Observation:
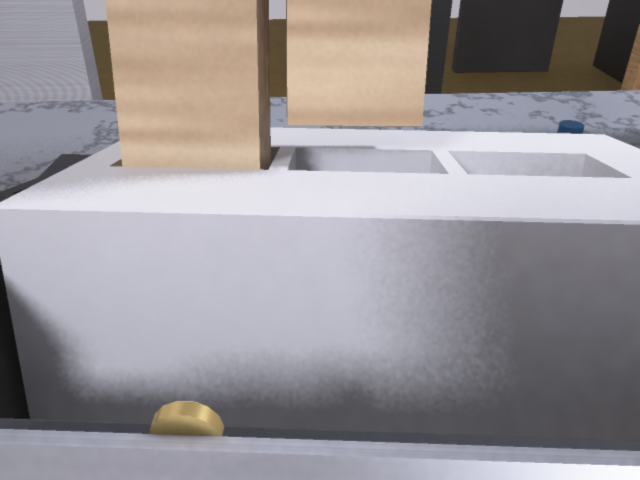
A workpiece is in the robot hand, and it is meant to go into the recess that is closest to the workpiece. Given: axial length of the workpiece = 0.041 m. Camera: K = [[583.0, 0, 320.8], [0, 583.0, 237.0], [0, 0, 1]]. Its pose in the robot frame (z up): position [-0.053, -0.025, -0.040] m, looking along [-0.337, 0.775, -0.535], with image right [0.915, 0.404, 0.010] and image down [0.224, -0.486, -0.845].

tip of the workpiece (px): (350,119)
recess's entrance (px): (365,159)
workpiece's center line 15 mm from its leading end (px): (353,14)
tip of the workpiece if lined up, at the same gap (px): (366,123)
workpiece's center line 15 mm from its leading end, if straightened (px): (353,14)
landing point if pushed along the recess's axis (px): (348,153)
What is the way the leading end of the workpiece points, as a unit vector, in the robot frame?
[0.08, -0.20, -0.98]
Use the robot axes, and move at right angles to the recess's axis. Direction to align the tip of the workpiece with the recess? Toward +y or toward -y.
-y
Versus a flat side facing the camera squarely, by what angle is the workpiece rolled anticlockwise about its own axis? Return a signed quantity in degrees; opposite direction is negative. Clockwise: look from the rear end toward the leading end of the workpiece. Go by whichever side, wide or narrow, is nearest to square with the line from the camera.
+7
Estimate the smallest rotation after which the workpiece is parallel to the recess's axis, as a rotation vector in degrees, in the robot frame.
[0, 0, 0]
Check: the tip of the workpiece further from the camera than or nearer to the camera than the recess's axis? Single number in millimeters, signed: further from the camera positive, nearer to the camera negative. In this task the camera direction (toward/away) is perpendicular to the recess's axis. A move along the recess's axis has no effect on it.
+4.3
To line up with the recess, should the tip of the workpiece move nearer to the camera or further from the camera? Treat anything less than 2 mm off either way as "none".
nearer
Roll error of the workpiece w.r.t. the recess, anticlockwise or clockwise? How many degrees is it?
anticlockwise, 6°
